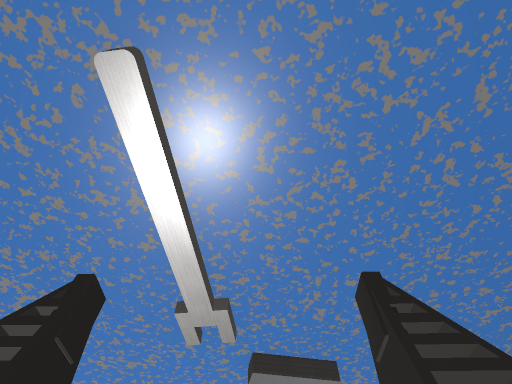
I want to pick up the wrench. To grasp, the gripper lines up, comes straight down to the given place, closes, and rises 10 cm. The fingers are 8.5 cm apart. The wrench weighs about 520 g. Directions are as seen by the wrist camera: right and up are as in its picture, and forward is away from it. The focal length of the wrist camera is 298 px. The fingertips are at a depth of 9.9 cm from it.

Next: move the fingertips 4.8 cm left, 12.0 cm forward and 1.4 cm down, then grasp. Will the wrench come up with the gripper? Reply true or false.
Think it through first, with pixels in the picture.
Open fingertips: [121, 254] and [236, 253]
Their height above the table: 0.4 cm
Way in: clear.
The fingers overlap it by 0.7 cm from their tips.
Width at the pads: 2.0 cm
Once gripped, the pads press on it about 5° from head-on.
Weight: about 520 g
Center of mass: [183, 249], 0.6 cm horizontally from the middle of where it's gripped
The pads can hold that.
Answer: true
